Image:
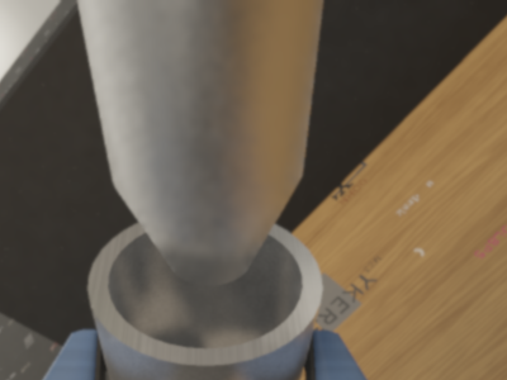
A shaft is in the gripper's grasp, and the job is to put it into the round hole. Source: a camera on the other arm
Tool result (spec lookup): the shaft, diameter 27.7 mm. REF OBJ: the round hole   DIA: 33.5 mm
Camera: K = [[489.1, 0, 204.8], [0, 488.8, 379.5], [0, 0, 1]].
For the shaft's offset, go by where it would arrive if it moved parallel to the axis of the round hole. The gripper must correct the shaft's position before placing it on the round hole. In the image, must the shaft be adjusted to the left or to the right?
To the left
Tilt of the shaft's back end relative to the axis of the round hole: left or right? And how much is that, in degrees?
Left, 2°
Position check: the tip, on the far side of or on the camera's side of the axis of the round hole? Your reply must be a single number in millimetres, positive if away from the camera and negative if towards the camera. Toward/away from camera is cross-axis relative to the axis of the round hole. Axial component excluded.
2.1
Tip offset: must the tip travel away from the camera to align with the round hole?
No
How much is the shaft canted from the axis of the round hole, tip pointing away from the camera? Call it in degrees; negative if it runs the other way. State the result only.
-2
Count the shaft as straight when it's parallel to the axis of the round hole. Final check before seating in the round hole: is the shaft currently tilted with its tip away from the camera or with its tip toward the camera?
It is tilted with its tip 2° toward the camera.
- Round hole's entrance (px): (205, 275)
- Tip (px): (210, 259)
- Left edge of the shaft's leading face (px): (170, 260)
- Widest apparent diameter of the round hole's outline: 195 px
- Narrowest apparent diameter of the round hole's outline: 129 px
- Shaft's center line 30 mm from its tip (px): (203, 61)
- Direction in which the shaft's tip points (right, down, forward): [0.04, 0.64, 0.77]
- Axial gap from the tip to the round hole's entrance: 1.9 mm
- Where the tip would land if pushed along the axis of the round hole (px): (210, 268)
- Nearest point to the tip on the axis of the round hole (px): (205, 267)
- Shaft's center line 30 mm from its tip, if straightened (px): (212, 64)
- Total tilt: 3°
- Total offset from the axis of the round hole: 2.2 mm
